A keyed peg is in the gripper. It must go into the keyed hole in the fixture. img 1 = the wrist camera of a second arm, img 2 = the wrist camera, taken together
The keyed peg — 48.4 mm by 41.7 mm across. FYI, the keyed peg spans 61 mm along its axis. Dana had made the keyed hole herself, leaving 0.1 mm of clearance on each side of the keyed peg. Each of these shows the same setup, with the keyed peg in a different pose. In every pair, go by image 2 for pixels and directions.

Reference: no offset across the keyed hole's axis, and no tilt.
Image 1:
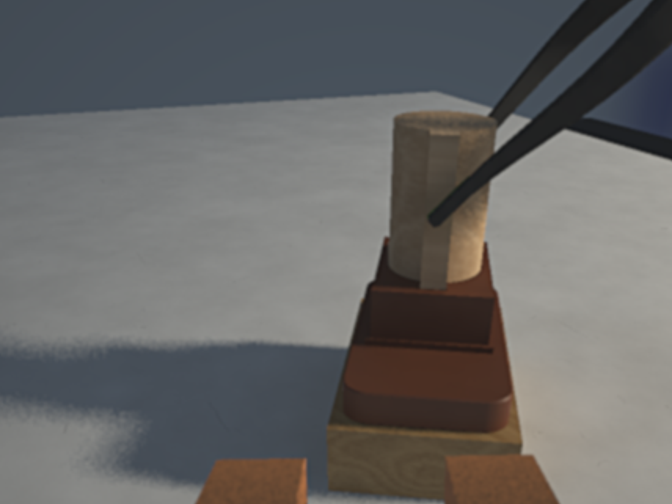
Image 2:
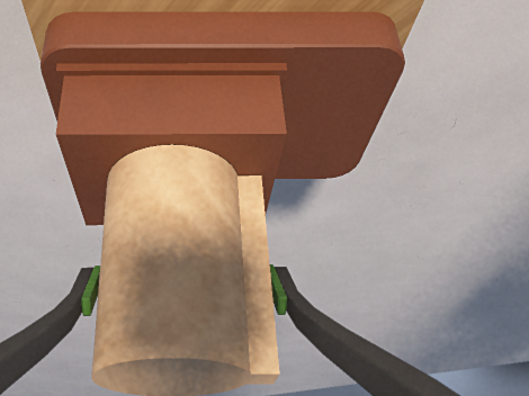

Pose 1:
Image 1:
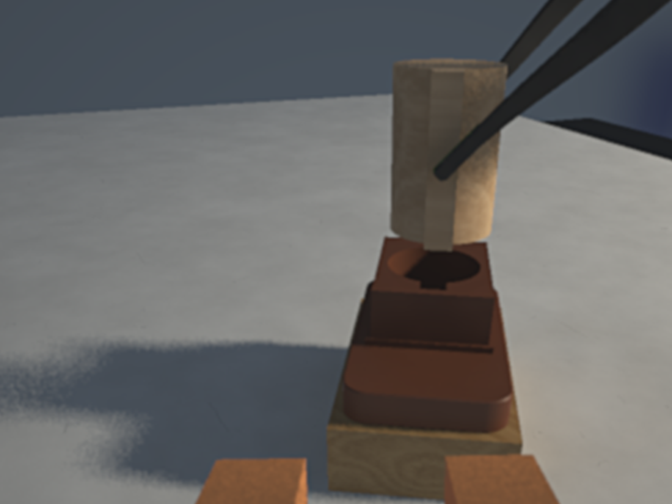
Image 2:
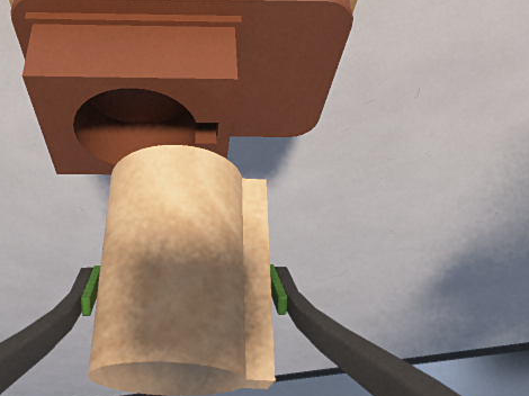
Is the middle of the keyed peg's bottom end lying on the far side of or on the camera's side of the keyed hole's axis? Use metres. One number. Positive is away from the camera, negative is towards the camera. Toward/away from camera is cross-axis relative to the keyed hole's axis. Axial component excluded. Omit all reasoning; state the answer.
-0.0021
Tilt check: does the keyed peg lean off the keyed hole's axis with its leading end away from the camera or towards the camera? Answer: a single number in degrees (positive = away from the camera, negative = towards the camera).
-1
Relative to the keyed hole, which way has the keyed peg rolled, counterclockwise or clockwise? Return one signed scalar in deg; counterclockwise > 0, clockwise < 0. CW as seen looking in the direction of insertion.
-2

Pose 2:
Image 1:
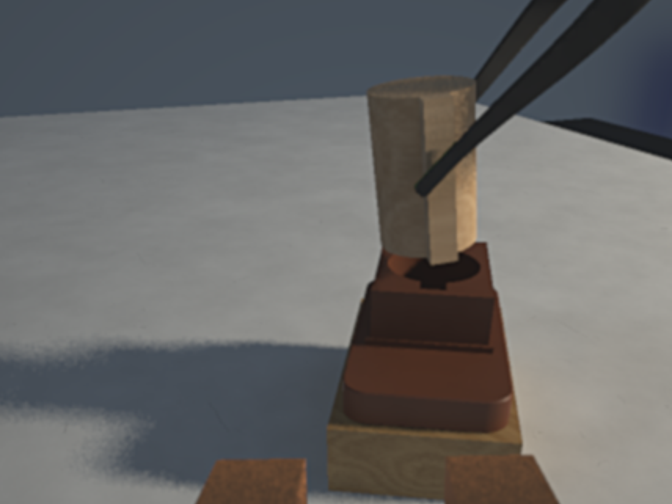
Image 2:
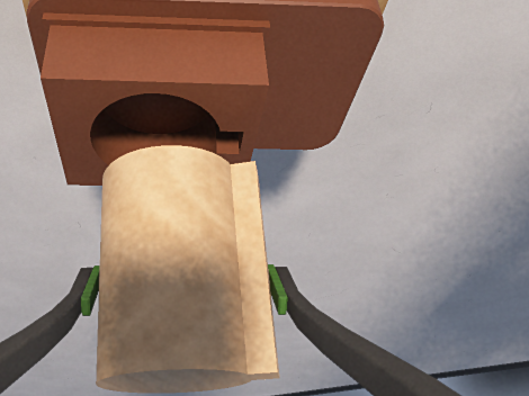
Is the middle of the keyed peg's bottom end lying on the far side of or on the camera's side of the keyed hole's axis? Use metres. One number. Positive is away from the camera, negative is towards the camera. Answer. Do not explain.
0.0035
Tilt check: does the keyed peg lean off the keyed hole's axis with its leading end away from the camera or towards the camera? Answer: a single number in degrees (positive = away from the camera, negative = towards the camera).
-6
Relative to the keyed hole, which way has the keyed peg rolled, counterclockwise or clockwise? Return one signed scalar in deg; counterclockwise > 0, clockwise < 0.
15
